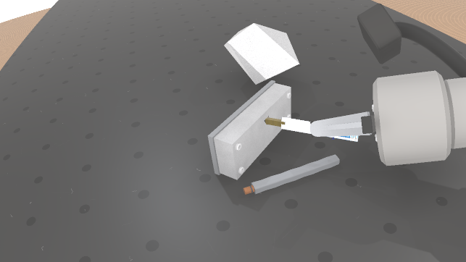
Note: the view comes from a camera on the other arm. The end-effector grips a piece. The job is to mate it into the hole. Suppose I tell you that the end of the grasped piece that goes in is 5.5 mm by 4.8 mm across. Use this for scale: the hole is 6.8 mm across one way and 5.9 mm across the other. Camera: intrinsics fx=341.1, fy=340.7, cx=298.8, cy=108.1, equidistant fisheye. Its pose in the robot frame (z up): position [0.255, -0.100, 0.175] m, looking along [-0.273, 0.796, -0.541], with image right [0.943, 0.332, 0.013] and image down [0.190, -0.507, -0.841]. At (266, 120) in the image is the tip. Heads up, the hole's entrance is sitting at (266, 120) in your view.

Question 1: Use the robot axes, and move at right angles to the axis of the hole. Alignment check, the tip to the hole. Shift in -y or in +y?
+y
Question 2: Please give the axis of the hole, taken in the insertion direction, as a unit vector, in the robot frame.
[-0.99, 0.10, 0.00]
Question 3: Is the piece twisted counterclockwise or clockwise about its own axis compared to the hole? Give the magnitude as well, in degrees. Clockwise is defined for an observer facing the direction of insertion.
Unclear from this view: somewhere between 32° clockwise and 32° counterclockwise. A closer look or another angle would help.
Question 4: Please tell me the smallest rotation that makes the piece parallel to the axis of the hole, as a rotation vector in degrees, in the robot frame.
[0, 0, -10]
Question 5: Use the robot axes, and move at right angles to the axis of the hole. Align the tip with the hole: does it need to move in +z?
no
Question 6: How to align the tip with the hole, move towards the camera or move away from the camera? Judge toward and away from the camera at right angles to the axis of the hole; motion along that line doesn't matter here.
away
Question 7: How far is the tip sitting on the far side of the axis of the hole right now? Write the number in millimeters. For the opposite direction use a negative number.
-5
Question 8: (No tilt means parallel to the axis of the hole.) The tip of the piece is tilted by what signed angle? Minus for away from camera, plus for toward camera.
+7°
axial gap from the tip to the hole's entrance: 2 mm
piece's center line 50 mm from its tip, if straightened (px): (328, 138)
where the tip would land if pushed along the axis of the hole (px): (263, 119)
